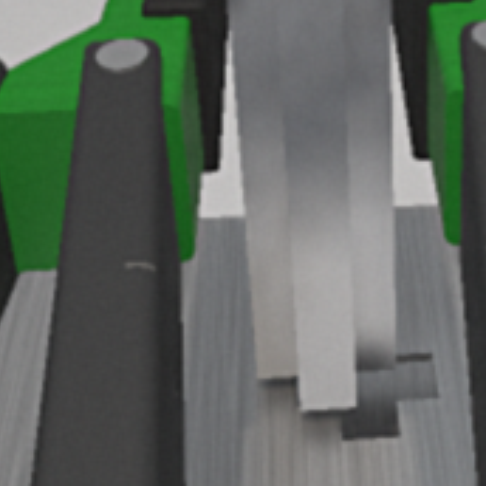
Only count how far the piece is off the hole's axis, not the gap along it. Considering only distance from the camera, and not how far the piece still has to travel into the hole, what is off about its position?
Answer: It is too far from the camera
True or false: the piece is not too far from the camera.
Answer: False
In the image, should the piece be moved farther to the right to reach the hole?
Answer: Yes
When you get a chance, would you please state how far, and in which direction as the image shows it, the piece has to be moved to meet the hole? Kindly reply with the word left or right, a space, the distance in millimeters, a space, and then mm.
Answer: right 5.8 mm
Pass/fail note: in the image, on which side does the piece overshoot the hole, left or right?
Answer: Left
